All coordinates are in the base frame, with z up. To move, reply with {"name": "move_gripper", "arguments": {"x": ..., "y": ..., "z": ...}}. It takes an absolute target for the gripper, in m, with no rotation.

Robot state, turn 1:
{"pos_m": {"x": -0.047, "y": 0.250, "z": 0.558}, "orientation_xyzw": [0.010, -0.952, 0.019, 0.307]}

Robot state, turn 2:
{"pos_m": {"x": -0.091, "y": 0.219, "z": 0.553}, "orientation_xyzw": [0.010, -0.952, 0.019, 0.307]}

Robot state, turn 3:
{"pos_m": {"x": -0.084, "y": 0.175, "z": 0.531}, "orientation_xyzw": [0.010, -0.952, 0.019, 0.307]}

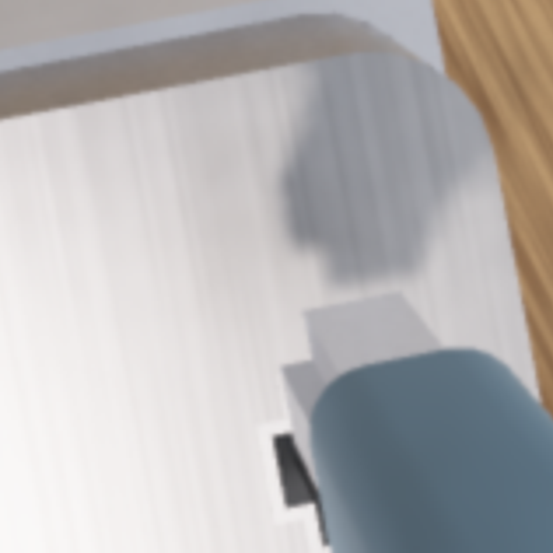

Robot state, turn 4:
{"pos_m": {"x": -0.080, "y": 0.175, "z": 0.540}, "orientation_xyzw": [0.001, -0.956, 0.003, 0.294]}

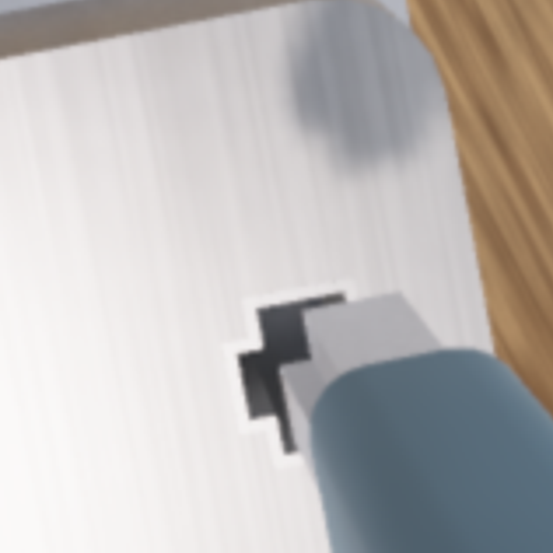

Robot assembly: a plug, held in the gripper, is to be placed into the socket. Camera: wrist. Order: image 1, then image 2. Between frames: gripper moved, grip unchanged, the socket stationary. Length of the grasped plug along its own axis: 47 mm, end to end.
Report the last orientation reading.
[0.001, -0.956, 0.003, 0.294]
